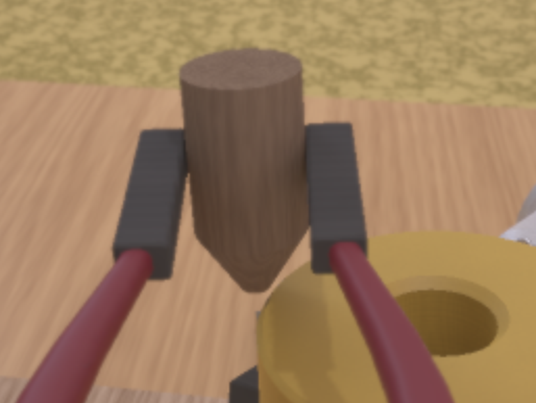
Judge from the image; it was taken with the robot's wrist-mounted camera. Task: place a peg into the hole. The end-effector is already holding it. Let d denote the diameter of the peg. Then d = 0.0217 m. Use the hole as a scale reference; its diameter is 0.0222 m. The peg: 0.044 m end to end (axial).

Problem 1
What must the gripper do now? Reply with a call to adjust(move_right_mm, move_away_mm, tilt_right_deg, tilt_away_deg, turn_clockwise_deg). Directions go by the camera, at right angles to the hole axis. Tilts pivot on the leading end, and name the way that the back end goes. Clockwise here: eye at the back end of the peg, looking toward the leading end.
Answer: adjust(33.5, -9.6, 1, 0, 0)
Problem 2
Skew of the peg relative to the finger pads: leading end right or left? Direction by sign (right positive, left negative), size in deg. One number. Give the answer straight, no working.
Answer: +0.7
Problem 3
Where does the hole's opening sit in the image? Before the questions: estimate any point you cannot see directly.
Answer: (436, 313)
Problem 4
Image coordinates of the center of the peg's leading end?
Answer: (256, 285)
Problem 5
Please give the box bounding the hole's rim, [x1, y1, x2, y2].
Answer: [375, 280, 498, 349]
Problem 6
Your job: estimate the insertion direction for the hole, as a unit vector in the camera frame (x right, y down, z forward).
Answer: [0.03, 0.93, 0.37]
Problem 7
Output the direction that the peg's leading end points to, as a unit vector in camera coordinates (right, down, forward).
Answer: [0.04, 0.93, 0.37]
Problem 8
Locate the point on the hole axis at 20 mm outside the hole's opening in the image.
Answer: (438, 215)
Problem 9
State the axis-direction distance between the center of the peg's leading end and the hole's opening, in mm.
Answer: 0.2 mm
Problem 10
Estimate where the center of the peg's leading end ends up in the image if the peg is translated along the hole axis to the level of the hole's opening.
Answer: (256, 286)
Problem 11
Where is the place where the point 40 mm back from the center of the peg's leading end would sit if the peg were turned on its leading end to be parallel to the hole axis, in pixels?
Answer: (245, 90)
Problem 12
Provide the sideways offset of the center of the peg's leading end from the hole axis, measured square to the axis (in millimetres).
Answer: 34.9 mm
